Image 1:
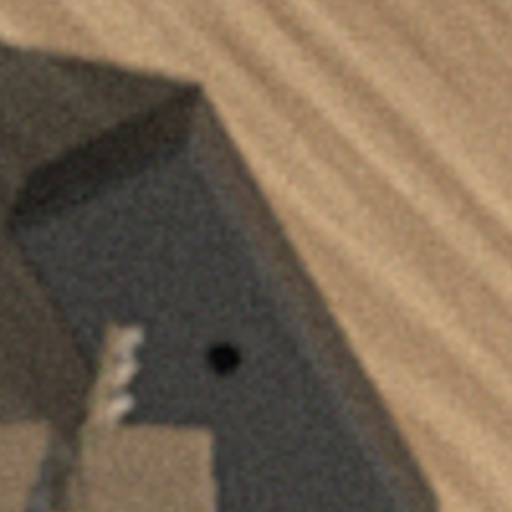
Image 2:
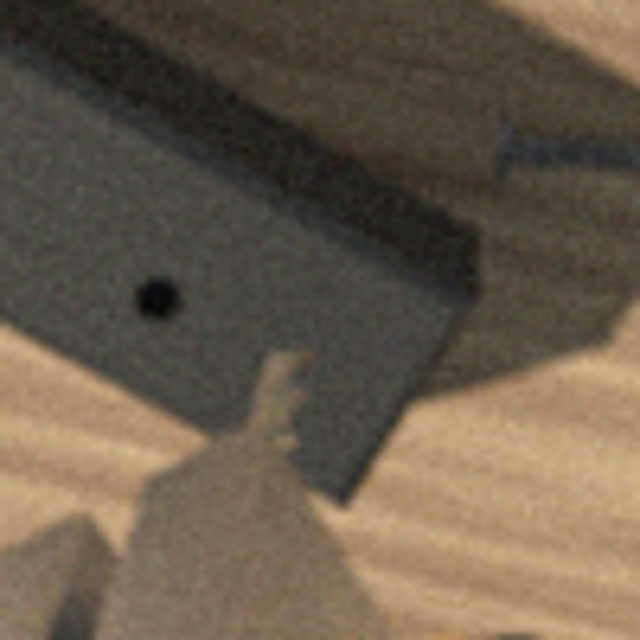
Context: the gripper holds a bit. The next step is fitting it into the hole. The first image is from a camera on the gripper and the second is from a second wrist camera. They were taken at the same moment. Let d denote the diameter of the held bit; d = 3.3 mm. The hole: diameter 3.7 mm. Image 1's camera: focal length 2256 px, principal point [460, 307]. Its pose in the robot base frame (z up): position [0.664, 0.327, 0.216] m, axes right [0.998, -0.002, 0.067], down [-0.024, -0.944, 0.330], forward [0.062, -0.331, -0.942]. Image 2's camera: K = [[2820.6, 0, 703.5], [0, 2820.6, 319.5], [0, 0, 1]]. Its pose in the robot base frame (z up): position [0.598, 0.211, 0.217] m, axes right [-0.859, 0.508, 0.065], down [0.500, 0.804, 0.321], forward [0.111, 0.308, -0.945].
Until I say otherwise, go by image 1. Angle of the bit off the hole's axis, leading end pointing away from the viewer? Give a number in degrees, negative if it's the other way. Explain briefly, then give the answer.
If it were straight, the bit would be seen about 20° from end-on
It's seen about 20° from end-on
Its tail end leans 20 - 20 = 0°
=> 0
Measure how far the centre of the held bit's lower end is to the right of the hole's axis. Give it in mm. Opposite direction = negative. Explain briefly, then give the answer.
Leading end at [126, 330], hole at [223, 359]
Gap along the axis ≈ 9.4 mm
Pushed straight in, it lands at [133, 295]
Its miss has a component of 98.0 px to the left
Scale that way ≈ 10.93 px/mm
Offset = 98.0 / 10.93 = 9.0 mm
=> -9.0
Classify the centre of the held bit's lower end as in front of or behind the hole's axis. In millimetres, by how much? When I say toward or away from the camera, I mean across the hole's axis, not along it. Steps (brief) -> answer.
Image 1: leading end at [126, 330], hole at [223, 359]
Image 2: leading end at [288, 359], hole at [157, 300]
Let g be the gap along the axis, d the offset away from image 1's camera, and s the offset to the right in image 1
s ≈ -9.0 mm
In image 1 it looks -1.7 mm out along the axis: 0.35 g + 0.93 d + 0.06 s = -1.7
In image 2 it looks 0.8 mm out along the axis: 0.34 g - 0.69 d + 0.64 s = 0.8
Solving: g = 9.5 mm, d = -4.8 mm
=> In front, 4.8 mm
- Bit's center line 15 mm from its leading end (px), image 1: [112, 393]
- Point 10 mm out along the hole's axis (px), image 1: [219, 398]
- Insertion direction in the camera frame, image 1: [-0.07, -0.33, 0.94]
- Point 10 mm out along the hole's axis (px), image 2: [141, 345]
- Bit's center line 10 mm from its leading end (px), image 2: [277, 409]
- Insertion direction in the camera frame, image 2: [-0.06, -0.32, 0.94]
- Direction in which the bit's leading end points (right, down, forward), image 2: [-0.06, -0.32, 0.94]
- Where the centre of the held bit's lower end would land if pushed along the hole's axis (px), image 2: [298, 316]
